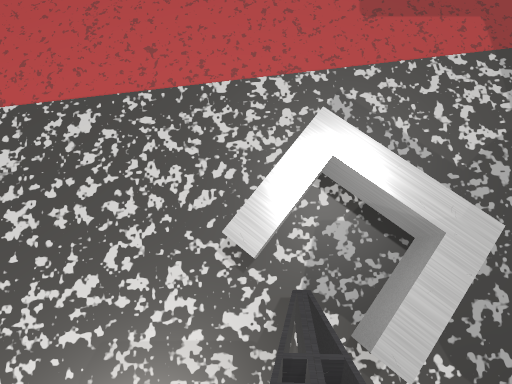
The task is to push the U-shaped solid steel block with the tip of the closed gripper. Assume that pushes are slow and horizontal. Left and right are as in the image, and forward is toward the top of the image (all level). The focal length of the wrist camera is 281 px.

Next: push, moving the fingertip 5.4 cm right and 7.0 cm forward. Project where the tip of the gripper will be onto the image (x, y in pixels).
(412, 144)

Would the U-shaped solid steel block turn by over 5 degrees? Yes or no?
No

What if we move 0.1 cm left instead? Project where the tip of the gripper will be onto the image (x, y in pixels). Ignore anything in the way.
(299, 304)
